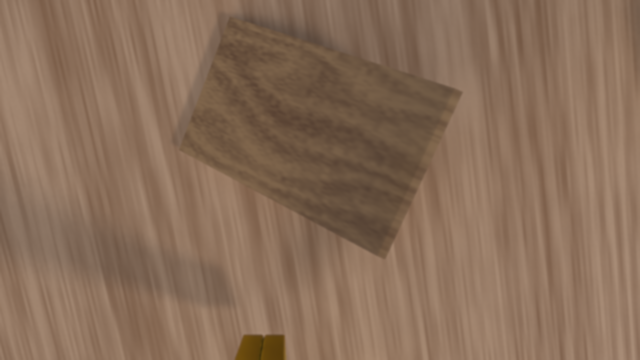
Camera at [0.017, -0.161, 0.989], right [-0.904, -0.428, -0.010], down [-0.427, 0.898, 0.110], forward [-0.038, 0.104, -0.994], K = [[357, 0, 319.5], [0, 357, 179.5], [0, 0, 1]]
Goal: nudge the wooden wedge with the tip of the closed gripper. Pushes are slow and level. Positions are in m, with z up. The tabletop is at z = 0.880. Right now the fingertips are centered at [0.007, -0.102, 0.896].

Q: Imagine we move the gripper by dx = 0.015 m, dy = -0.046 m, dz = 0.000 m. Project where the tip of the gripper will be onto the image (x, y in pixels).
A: [285, 176]

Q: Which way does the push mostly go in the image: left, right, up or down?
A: up

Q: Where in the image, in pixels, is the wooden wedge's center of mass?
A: [329, 138]

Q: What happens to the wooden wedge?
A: It slides, and turns clockwise by about 10° (seen from above).

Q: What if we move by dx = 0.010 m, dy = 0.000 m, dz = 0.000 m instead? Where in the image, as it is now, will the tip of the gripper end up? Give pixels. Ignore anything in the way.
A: [232, 334]
